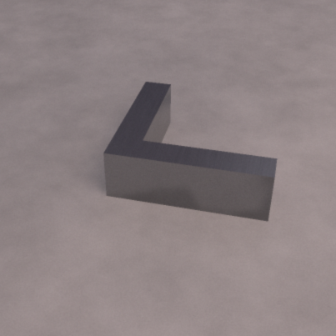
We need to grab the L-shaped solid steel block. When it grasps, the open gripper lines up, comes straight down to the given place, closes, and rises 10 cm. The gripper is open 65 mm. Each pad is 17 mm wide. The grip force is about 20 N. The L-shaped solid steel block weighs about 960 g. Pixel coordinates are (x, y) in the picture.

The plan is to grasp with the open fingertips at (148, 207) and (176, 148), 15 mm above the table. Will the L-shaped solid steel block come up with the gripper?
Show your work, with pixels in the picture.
Way in: clear.
The fingers overlap it by 19 mm from their tips.
Width at the pads: 20 mm
Once gripped, the pads press on it head-on.
Weight: about 960 g
Center of mass: (168, 154), 22 mm horizontally from the middle of where it's gripped
The pads can hold that.
Answer: Yes
